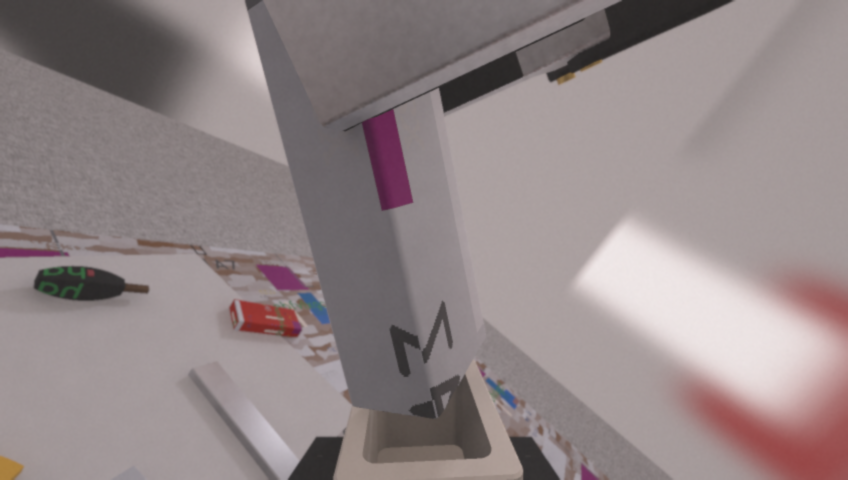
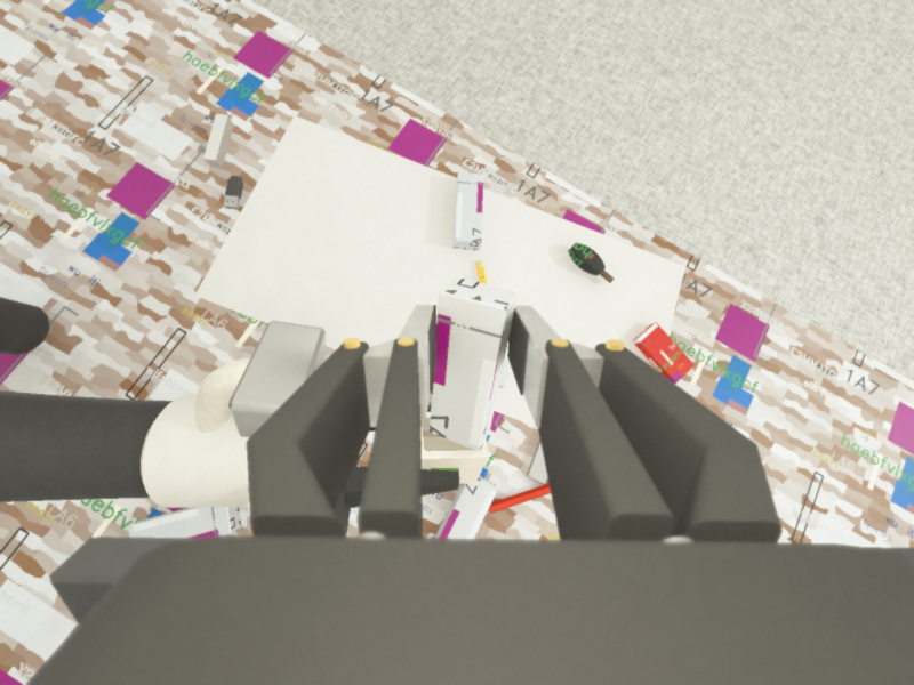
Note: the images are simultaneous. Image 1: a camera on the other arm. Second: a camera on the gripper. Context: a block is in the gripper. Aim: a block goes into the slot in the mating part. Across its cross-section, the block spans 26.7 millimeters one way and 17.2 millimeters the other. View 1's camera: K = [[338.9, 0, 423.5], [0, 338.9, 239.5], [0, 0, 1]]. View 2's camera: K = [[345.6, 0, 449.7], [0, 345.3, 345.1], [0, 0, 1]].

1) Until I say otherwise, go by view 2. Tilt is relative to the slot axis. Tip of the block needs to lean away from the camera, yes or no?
Yes
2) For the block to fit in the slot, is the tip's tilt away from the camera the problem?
No
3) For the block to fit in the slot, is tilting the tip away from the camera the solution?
Yes
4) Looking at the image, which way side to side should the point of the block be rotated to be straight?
Left
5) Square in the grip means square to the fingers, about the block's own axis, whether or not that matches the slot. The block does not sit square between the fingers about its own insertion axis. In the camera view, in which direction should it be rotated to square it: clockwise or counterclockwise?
Counterclockwise
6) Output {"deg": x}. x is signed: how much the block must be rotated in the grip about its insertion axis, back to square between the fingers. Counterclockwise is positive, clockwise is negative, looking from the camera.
{"deg": 23}
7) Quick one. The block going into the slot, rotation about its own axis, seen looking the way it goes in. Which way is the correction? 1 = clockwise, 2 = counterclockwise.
2
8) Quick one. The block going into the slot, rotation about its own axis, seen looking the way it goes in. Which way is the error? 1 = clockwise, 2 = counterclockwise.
1
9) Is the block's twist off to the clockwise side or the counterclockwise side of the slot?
clockwise
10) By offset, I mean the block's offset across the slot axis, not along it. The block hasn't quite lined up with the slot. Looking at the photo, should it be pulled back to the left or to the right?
It should be pulled back to the left.
